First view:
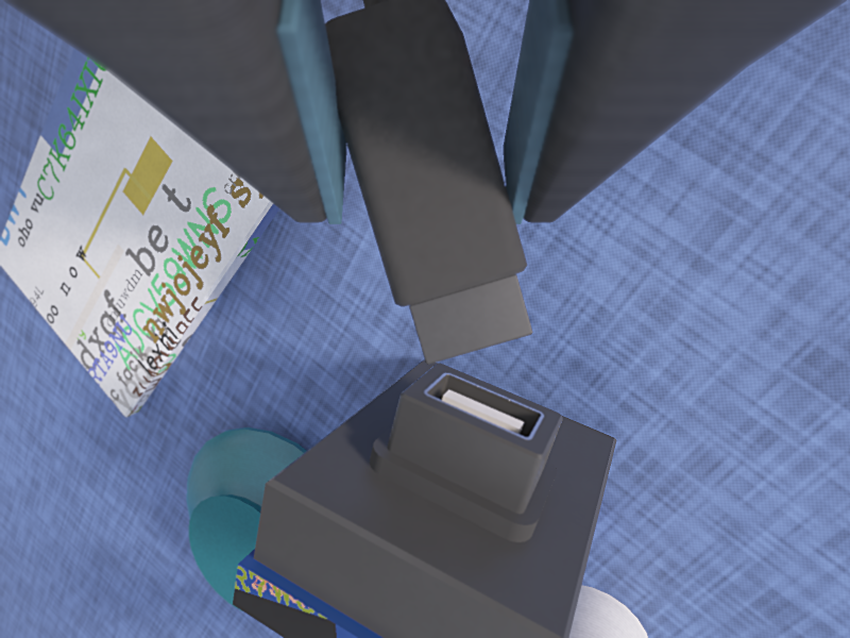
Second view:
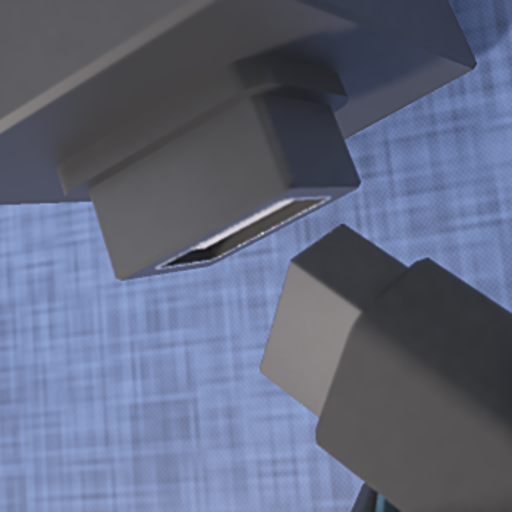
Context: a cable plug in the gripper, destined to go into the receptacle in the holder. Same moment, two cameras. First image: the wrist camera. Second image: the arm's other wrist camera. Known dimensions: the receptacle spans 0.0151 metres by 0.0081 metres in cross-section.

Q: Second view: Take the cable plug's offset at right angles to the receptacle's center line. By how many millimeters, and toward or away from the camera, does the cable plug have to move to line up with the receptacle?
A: 2.0 mm away from the camera.
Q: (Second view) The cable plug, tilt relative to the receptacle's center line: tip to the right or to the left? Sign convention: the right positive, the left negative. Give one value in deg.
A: -30
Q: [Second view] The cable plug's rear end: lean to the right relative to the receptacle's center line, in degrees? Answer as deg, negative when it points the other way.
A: 30
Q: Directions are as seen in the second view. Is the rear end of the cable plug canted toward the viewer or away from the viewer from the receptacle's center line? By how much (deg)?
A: 18° toward
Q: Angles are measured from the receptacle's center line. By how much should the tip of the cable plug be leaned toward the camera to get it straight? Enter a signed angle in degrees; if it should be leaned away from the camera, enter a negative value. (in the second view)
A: 18°
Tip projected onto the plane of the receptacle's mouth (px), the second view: (271, 217)
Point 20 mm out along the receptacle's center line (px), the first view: (526, 271)
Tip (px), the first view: (477, 345)
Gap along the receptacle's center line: 8.0 mm
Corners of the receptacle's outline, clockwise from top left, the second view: (157, 267), (284, 199), (329, 197), (212, 259)
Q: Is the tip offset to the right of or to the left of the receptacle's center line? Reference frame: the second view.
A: Right
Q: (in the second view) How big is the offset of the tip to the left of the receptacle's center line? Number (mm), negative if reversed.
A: -2.6
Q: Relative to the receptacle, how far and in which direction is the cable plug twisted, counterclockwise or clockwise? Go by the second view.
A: It's twisted 24° counterclockwise.
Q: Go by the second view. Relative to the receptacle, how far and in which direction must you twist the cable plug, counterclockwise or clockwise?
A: Twist it 24° clockwise.
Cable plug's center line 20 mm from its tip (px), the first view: (436, 203)
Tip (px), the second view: (299, 296)
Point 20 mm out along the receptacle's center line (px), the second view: (317, 433)
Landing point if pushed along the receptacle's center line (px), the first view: (462, 395)
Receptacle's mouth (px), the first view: (484, 404)
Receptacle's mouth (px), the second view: (246, 231)
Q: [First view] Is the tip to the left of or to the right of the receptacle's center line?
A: Left
